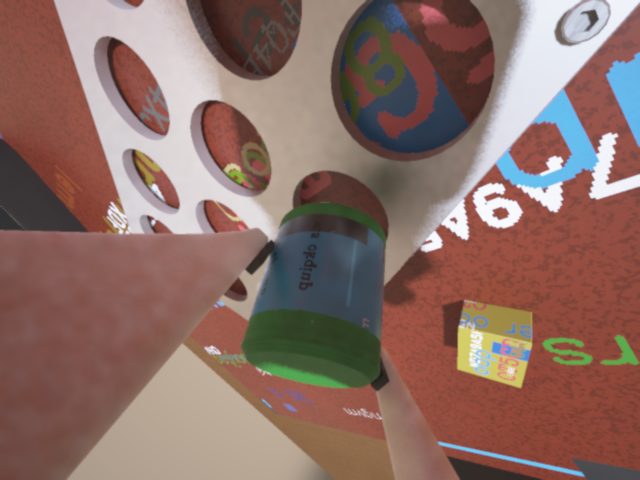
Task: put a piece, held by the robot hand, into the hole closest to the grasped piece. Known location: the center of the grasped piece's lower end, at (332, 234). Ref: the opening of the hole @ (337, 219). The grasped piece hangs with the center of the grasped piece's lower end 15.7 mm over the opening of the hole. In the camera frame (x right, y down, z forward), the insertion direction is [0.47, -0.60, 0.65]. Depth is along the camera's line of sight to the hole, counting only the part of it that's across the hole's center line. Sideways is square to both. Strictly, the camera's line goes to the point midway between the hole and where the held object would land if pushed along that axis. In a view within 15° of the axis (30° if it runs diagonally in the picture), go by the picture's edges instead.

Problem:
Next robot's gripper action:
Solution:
Swing the piece's rear end 20.8° left and 2.8° closer to the camera, pivoting on its leading end. Move the piece 8.4 mm farther from the camera. Then guide it straight in.

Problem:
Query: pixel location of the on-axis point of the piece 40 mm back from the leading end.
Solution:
(308, 365)

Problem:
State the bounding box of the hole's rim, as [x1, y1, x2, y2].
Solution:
[292, 170, 388, 259]

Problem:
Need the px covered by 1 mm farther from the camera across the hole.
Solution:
1.9

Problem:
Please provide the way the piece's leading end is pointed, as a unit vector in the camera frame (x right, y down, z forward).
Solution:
[0.17, -0.80, 0.58]

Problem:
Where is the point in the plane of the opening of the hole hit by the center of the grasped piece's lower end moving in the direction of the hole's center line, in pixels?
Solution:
(351, 208)

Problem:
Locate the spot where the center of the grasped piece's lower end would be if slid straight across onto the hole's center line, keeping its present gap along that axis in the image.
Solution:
(317, 244)

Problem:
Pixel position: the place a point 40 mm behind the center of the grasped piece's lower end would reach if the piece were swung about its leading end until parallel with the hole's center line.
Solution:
(256, 336)
